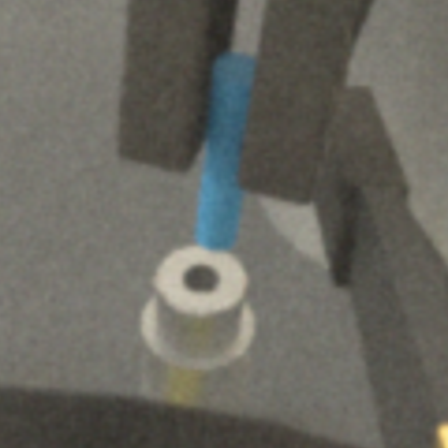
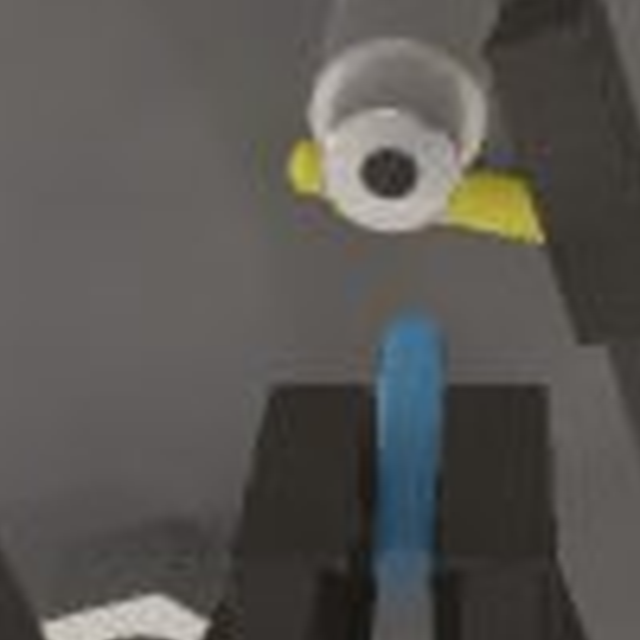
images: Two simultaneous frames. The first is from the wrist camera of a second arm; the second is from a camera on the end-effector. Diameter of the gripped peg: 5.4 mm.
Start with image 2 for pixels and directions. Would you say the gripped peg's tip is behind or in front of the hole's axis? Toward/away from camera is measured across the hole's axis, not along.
behind
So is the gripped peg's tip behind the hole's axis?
yes
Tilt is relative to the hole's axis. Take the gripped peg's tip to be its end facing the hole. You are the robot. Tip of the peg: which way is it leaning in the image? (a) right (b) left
b
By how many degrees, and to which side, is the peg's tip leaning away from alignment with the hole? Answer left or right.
3 degrees, left
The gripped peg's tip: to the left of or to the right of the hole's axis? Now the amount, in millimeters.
4.3 mm right
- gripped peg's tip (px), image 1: (216, 235)
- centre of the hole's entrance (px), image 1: (201, 278)
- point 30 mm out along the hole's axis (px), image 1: (211, 129)
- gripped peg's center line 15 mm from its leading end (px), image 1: (226, 158)
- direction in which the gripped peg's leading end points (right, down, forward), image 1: [-0.04, 0.71, 0.71]
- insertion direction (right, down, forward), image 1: [-0.01, 0.75, 0.67]
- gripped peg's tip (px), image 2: (413, 341)
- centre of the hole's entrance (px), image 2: (389, 174)
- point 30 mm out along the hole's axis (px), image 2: (362, 355)
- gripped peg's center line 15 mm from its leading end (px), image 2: (410, 449)
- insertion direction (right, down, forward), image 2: [0.03, -0.61, 0.79]
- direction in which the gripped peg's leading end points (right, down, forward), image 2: [-0.02, -0.65, 0.76]
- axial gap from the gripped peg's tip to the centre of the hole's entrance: 18.1 mm
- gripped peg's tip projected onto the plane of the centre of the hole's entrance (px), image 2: (426, 235)
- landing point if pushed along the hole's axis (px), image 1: (209, 319)
